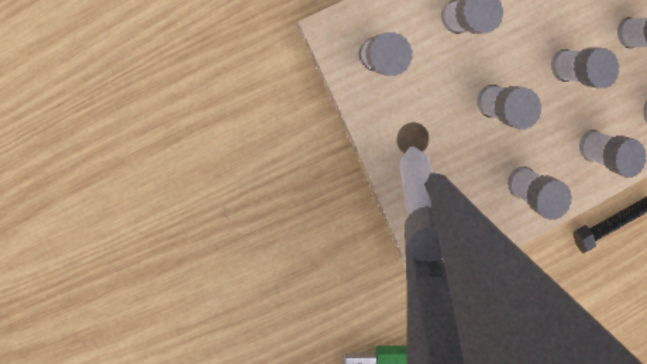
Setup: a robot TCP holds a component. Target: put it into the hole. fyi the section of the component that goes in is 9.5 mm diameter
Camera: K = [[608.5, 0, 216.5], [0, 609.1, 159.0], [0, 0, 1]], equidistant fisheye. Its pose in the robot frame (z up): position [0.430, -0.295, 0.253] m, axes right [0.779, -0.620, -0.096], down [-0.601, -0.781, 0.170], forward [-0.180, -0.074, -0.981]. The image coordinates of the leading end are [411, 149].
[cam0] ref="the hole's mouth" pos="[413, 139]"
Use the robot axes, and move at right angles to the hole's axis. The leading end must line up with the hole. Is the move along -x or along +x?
+x
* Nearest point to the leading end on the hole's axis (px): [413, 139]
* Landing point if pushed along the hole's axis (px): [411, 149]
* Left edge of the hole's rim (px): [396, 138]
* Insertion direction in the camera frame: [0.10, -0.17, 0.98]
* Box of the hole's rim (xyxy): [396, 122, 429, 156]
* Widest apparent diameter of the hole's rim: 34 px
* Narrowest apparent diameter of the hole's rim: 32 px
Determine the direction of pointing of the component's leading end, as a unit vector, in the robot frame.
[0.30, 0.26, -0.92]
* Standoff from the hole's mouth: 0.6 mm
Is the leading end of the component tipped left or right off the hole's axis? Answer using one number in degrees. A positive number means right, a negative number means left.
4.1
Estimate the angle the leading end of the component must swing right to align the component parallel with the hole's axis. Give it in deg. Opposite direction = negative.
-4.1
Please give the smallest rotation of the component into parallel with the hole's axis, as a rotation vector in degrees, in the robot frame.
[-15, 17, 0]
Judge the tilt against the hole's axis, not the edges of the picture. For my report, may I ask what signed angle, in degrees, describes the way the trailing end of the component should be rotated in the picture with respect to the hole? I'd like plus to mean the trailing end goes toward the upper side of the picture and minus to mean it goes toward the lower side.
+22.7°
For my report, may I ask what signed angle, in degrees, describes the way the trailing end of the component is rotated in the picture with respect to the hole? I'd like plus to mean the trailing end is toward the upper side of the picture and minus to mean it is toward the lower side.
-22.7°
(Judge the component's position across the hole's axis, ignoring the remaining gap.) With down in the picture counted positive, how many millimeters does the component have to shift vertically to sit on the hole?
-3.2 mm
